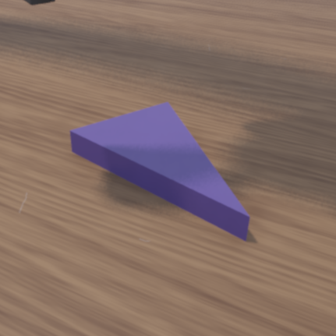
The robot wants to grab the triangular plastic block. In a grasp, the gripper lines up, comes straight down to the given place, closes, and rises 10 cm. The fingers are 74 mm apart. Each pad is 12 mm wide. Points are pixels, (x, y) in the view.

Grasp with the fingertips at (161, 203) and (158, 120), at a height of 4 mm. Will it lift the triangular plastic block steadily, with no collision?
No.
